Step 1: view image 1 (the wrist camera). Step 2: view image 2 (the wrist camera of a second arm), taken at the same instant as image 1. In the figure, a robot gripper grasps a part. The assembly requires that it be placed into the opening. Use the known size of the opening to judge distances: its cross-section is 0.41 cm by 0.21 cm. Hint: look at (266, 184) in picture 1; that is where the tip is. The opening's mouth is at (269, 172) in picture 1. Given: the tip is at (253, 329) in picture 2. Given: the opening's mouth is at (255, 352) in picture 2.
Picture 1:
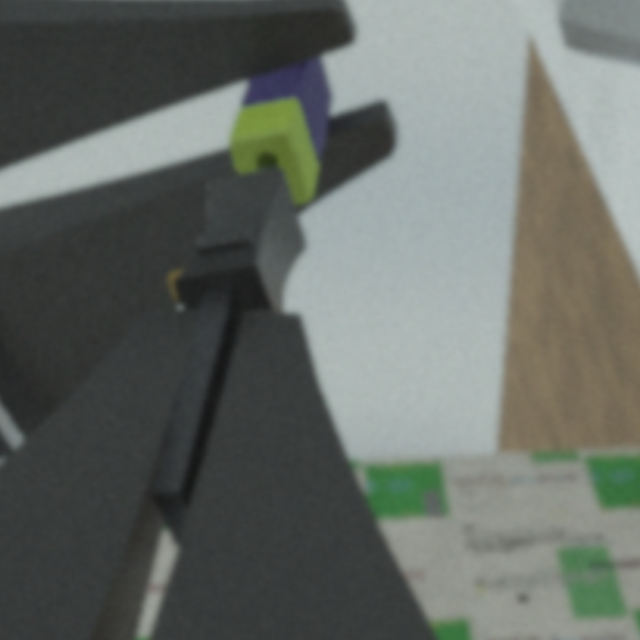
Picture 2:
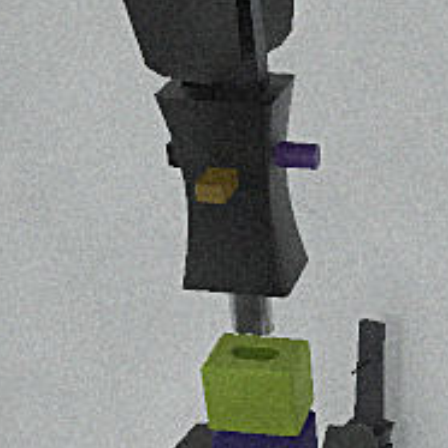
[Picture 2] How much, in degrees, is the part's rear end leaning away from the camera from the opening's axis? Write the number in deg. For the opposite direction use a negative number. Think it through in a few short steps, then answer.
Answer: If it were straight, the part would be seen about 59° from end-on
It's seen about 59° from end-on
Its rear end leans 59 - 59 = 0°
Final answer: 0

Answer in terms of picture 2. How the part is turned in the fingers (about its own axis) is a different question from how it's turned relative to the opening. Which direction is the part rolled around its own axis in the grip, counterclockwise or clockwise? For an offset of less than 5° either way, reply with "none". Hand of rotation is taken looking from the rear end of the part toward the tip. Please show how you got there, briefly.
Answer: Across its tip, its midline runs from (232, 328) to (273, 331)
Square in the fingers, that would run from (234, 325) to (272, 334)
So it's rolled about 13° counterclockwise
Final answer: counterclockwise

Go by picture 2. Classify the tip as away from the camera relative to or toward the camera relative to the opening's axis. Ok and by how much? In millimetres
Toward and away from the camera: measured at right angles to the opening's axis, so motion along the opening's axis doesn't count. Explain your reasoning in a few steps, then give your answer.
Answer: Picture 2: tip at (253, 329), opening at (255, 352)
Picture 1: tip at (266, 184), opening at (269, 172)
Let g be the gap along the axis, d the offset away from picture 2's camera, and s the offset to the right in picture 2
s ≈ 0.0 mm
In picture 2 it looks 1.9 mm out along the axis: 0.85 g + 0.53 d = 1.9
In picture 1 it looks 1.2 mm out along the axis: 0.5 g - 0.66 d + 0.56 s = 1.2
Solving: g = 2.3 mm, d = -0.1 mm
Final answer: toward, 0.1 mm
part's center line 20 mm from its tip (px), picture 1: (233, 307)
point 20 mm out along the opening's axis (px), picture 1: (238, 289)
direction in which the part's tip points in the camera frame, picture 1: [-0.01, -0.53, 0.85]
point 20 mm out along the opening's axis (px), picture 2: (230, 131)
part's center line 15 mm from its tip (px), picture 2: (235, 165)
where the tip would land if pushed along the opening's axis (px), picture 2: (255, 352)
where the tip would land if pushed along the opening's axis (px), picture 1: (269, 172)

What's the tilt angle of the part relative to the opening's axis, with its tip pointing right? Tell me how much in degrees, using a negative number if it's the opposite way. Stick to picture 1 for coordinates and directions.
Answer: 0
